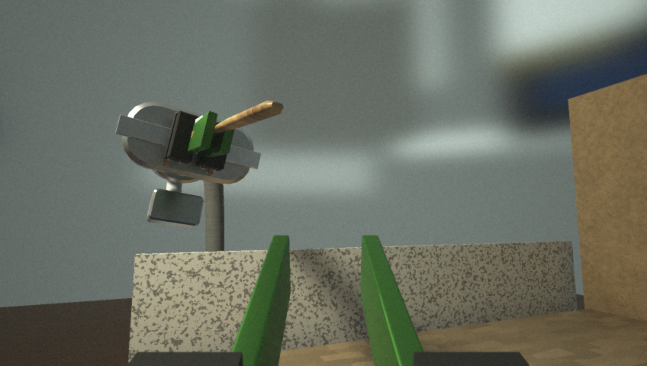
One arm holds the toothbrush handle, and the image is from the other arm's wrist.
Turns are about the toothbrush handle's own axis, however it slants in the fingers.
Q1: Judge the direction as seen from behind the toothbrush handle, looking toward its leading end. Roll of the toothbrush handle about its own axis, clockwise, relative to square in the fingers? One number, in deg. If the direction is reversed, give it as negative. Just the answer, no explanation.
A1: 5
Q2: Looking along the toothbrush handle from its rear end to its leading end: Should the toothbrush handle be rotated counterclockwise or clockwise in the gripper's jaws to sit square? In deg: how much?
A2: 5 deg counterclockwise
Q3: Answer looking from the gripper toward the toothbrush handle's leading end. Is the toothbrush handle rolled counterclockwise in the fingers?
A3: No
